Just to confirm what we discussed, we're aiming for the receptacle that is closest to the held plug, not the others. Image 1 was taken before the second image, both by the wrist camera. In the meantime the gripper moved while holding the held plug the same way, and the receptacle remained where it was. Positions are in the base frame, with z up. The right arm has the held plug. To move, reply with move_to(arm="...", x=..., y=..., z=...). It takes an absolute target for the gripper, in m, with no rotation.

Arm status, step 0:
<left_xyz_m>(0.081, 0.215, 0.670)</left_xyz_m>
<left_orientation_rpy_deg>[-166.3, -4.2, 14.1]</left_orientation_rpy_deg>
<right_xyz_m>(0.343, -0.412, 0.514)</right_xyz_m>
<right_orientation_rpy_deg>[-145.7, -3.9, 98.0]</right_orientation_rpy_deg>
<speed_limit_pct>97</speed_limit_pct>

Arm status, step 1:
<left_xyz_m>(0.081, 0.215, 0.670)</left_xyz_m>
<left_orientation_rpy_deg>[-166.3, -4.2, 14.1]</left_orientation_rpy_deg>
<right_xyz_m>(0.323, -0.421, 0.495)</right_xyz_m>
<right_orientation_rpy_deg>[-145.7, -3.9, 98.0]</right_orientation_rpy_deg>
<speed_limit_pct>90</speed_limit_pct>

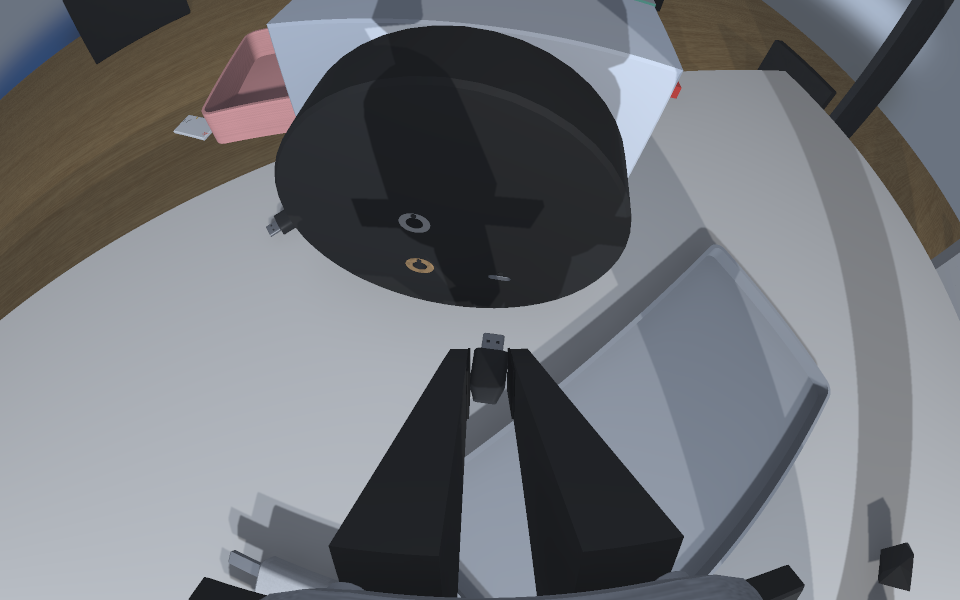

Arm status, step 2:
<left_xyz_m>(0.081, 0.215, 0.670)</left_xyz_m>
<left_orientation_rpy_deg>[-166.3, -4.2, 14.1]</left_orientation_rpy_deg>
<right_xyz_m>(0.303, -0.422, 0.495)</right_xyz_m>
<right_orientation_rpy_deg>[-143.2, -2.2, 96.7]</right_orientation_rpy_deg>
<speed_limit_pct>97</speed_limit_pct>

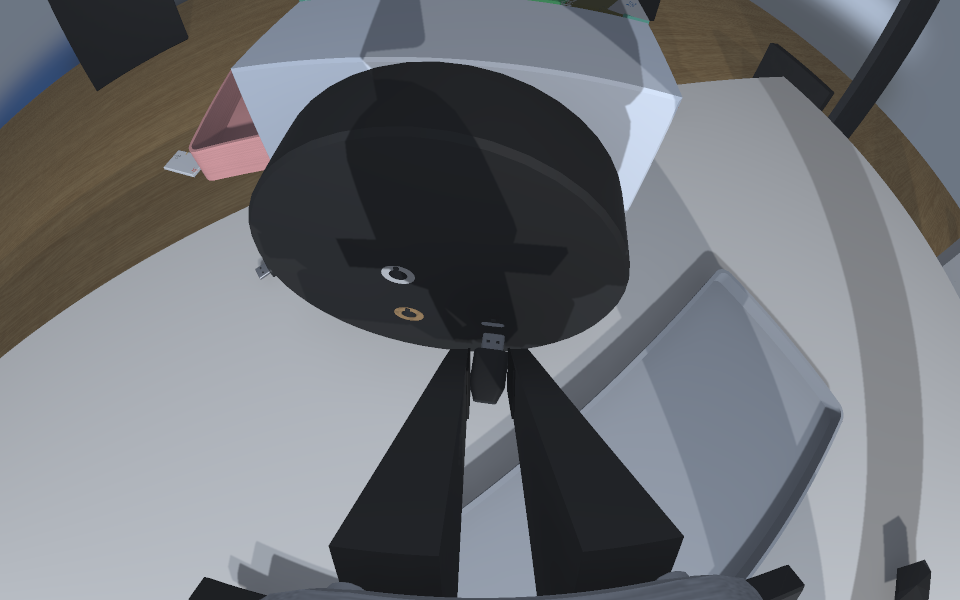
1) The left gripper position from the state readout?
(0.081, 0.215, 0.670)
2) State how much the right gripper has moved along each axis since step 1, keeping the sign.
(-0.020, -0.001, 0.000)
